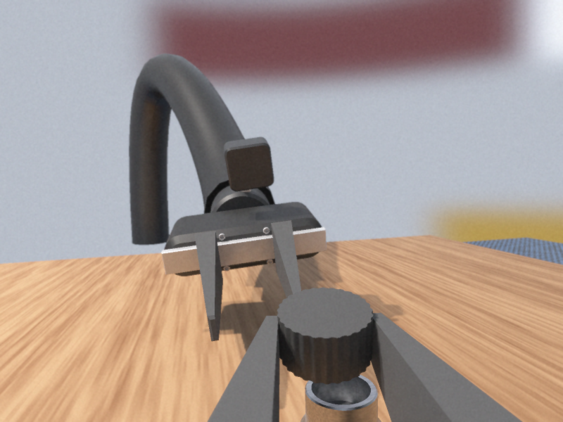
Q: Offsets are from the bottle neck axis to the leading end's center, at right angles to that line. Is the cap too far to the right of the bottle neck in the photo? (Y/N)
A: N

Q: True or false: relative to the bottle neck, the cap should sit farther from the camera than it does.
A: True

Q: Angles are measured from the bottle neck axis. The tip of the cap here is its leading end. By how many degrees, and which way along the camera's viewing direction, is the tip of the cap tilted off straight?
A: 12° away from the camera
